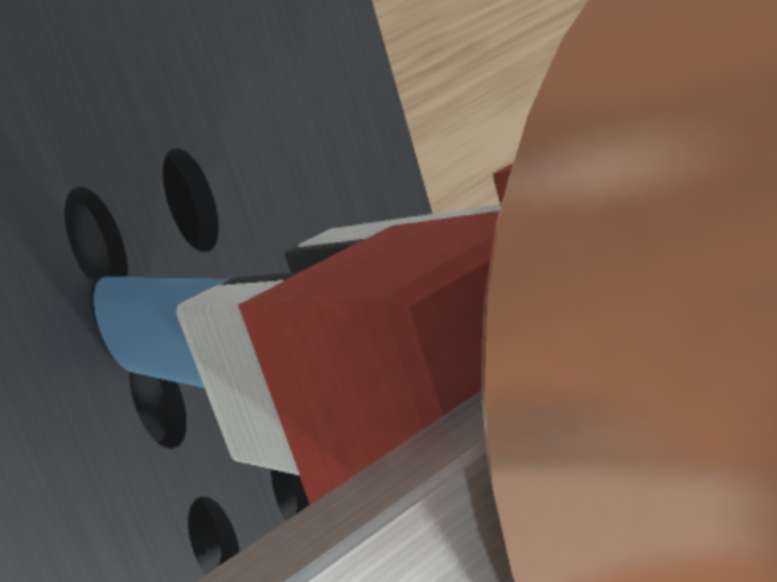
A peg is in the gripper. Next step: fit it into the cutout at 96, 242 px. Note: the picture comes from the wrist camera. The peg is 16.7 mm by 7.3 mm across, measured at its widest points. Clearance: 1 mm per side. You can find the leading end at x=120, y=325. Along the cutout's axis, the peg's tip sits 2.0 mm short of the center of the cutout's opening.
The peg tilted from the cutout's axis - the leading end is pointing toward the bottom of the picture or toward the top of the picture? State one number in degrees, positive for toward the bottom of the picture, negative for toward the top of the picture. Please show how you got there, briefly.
Leading end at x=120, y=325
10 mm back along its center line: x=147, y=328
If it were straight, that would be at x=148, y=326
The difference has a component of 1.9 px toward the bottom of the picture
At about 6.45 px/mm, that's 1.9 / 6.45 = 0.3 mm
Its rear end leans asin(0.3 / 10) = 2° that way, so its leading end points toward the top of the picture
Answer: -2
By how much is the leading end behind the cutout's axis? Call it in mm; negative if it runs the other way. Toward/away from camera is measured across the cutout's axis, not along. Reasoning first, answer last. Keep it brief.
Leading end at x=120, y=325, cutout at x=96, y=242
Gap along the axis ≈ 2.0 mm
Pushed straight in, it lands at x=115, y=325
Its miss has a component of 13.4 px away from the viewer
Scale that way ≈ 5.54 px/mm
Offset = 13.4 / 5.54 = 2.4 mm
Answer: 2.4
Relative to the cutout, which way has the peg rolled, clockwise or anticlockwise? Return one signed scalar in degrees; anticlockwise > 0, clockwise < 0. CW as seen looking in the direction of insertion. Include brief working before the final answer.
Across its leading end, its midline runs from x=102, y=279 to x=137, y=370
Matched to the cutout, that would run from x=102, y=279 to x=137, y=370
So it's rolled about 0°
Answer: 0
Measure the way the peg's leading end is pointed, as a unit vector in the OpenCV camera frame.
[-0.48, -0.10, 0.87]
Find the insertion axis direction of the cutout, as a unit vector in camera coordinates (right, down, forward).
[-0.50, -0.07, 0.86]
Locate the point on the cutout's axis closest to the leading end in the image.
x=101, y=241
